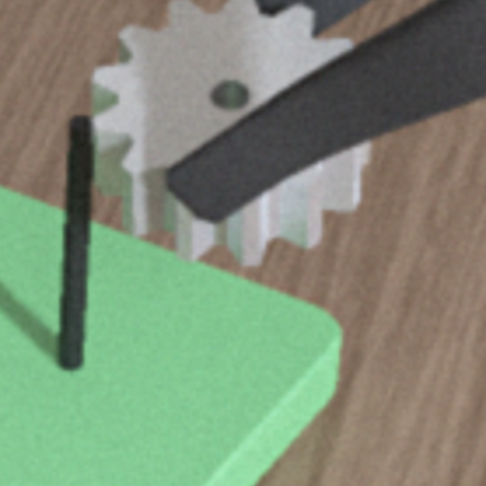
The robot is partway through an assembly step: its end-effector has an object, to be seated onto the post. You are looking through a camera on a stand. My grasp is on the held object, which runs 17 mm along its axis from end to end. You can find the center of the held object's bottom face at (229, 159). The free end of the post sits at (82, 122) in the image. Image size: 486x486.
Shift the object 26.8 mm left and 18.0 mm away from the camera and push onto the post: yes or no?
No. Swing the object's back end 3° right and 15° away from the camera, pivoting on its bottom. Then make that move, and guide it straight on.

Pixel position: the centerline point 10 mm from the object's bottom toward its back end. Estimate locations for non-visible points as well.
(230, 123)

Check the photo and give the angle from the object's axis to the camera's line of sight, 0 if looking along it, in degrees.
40

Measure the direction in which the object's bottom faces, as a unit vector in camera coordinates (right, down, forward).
[0.12, 0.61, 0.78]

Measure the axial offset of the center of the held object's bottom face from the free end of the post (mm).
6.5

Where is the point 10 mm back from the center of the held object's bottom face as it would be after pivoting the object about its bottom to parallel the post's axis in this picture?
(233, 113)

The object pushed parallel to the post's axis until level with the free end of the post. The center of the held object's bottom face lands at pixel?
(227, 189)
